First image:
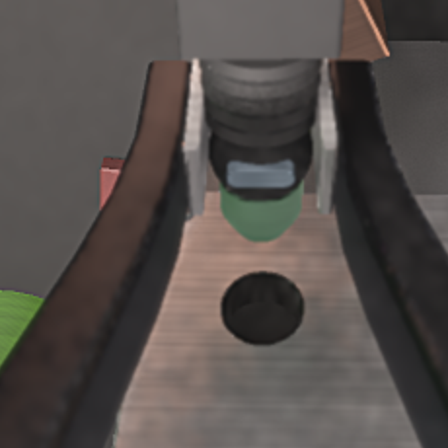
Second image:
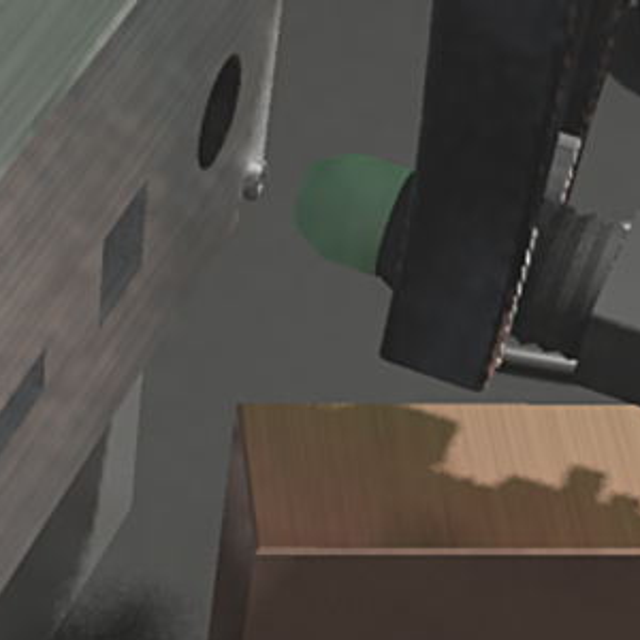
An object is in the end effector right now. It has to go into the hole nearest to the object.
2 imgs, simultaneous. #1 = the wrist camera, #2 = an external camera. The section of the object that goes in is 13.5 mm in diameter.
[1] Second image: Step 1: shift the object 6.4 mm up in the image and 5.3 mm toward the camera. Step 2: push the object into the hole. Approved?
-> Yes. It's already straight, so go ahead.

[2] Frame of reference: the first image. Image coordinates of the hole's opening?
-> (262, 306)

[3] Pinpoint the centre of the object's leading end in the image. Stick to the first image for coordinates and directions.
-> (261, 222)

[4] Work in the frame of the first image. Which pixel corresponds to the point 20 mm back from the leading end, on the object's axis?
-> (260, 133)

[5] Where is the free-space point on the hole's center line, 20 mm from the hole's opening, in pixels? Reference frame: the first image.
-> (261, 231)

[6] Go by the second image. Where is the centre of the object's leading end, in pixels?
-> (304, 194)

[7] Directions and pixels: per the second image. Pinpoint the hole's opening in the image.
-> (219, 112)

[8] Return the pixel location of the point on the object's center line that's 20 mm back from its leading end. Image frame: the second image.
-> (458, 246)

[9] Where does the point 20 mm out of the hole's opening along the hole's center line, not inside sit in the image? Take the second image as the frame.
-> (375, 158)

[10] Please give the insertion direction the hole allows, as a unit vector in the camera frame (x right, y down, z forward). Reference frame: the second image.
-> [-0.92, -0.32, 0.21]

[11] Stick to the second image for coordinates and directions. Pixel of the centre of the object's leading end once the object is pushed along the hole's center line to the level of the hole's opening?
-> (215, 167)

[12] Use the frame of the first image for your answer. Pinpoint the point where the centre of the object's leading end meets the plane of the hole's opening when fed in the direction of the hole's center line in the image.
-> (261, 265)
